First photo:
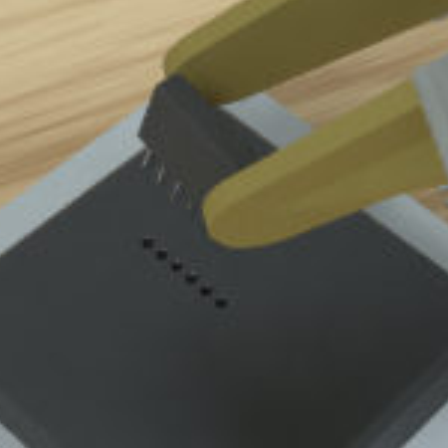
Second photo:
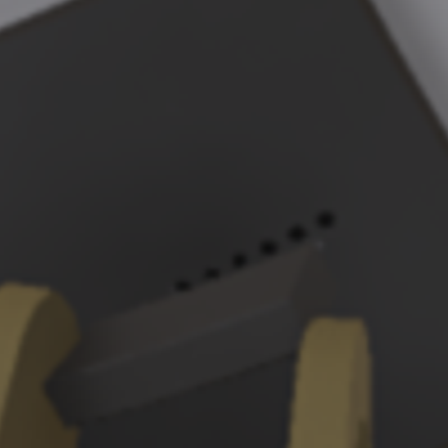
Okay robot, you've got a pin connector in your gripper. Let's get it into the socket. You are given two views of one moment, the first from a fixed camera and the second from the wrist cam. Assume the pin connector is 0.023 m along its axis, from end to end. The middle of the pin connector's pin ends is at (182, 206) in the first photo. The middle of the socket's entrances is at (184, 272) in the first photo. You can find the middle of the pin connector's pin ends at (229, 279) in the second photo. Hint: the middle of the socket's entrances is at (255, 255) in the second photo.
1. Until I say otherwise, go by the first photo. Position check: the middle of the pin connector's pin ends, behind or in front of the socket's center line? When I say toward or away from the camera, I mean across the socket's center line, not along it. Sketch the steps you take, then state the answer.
Leading end at (182, 206), socket at (184, 272)
Gap along the axis ≈ 21.6 mm
Pushed straight in, it lands at (185, 289)
Its miss has a component of 17.3 px toward the viewer
Scale that way ≈ 4.97 px/mm
Offset = 17.3 / 4.97 = 3.5 mm
=> In front
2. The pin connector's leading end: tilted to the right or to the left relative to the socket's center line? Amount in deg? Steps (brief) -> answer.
Leading end at (182, 206)
20 mm back along its center line: (211, 140)
If it were straight, that would be at (179, 121)
The difference has a component of 30.9 px to the right
At about 6.85 px/mm, that's 30.9 / 6.85 = 4.5 mm
Its back end leans asin(4.5 / 20) = 13° that way, so its leading end points to the left
=> 13° left
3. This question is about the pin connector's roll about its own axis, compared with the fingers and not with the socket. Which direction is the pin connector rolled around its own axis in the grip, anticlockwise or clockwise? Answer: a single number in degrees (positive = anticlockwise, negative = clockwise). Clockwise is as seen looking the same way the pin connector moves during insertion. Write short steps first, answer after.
Across its leading end, its midline runs from (144, 164) to (221, 249)
Square in the fingers, that would run from (169, 155) to (197, 259)
So it's rolled about 27° anticlockwise
=> 27
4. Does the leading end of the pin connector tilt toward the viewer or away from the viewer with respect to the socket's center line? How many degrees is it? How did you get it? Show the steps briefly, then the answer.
Leading end at (182, 206)
20 mm back along its center line: (211, 140)
If it were straight, that would be at (179, 121)
The difference has a component of 17.7 px toward the viewer
At about 5.15 px/mm, that's 17.7 / 5.15 = 3.4 mm
Its back end leans asin(3.4 / 20) = 10° that way, so its leading end points away from the viewer
=> 10° away
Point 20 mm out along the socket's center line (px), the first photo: (181, 195)
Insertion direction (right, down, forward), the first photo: [-0.05, 0.73, 0.68]
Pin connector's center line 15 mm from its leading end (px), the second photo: (195, 334)
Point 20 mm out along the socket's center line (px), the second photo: (266, 283)
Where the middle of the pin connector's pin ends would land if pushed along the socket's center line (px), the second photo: (223, 249)
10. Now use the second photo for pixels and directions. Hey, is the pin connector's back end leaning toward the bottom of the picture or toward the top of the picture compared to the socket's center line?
Down
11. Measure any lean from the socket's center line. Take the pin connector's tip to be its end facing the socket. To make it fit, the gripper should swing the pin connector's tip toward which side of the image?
Left
